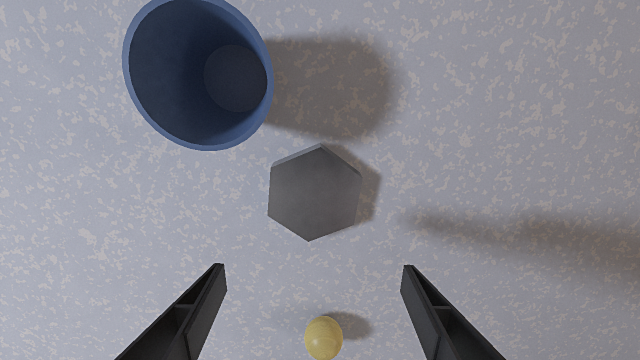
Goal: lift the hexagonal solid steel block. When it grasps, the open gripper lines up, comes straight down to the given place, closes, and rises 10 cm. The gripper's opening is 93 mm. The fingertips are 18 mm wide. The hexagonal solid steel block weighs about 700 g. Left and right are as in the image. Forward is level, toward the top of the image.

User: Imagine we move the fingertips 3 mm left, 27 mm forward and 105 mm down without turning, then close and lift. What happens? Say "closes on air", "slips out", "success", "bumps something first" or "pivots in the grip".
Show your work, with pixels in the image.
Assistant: Open fingertips: [258, 168] and [365, 170]
Their height above the table: 10 mm
Way in: clear.
The fingers overlap it by 8 mm from their tips.
Width at the pads: 78 mm
Once gripped, the pads press on it head-on.
Weight: about 700 g
Center of mass: [314, 193], 23 mm horizontally from the middle of where it's gripped
The pads can hold that.
Answer: success
